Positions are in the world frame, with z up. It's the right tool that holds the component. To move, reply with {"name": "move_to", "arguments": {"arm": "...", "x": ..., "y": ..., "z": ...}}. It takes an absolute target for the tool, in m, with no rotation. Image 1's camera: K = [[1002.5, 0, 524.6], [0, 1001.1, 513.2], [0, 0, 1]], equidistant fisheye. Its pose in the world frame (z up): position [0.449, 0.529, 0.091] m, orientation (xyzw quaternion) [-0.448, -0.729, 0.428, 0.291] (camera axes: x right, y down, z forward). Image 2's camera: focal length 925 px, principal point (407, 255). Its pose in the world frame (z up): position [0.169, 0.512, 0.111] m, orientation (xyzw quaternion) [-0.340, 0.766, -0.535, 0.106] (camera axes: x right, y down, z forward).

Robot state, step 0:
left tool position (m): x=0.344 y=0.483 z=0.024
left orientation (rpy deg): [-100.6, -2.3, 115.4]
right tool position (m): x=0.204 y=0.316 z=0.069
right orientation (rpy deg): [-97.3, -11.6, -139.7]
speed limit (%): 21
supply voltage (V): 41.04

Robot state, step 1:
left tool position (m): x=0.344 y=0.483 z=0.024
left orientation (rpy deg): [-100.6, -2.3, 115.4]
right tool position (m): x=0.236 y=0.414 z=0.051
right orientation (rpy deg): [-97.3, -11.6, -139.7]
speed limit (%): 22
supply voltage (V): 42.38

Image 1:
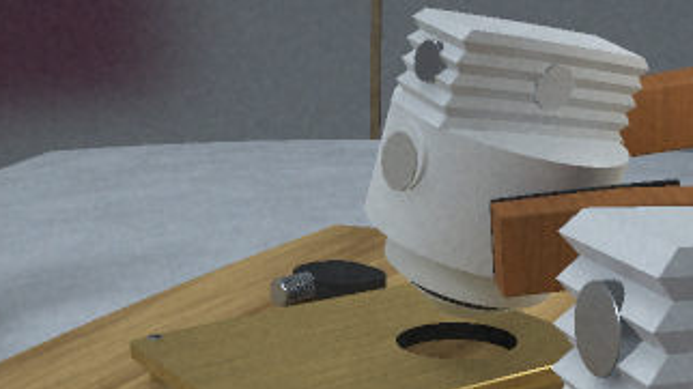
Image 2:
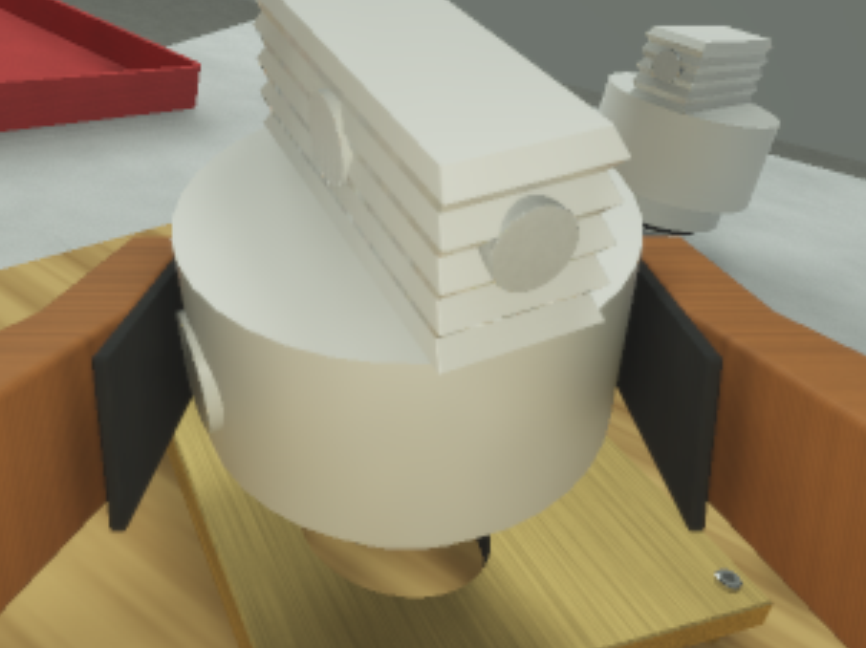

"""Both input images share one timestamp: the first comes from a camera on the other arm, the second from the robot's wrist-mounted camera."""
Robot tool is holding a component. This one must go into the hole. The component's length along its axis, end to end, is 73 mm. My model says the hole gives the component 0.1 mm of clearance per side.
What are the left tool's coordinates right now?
x=0.344 y=0.483 z=0.024
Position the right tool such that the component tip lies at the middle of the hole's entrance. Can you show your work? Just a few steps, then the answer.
Now at x=0.236 y=0.414 z=0.051
Move by x=0.000 y=0.000 z=-0.009
x: 0.236 + 0.000 = 0.236
y: 0.414 + 0.000 = 0.414
z: 0.051 - 0.009 = 0.042
Answer: {"name": "move_to", "arguments": {"arm": "right", "x": 0.236, "y": 0.414, "z": 0.042}}
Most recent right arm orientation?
[-97.3, -11.6, -139.7]
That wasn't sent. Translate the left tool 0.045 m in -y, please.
{"name": "move_to", "arguments": {"arm": "left", "x": 0.344, "y": 0.438, "z": 0.024}}
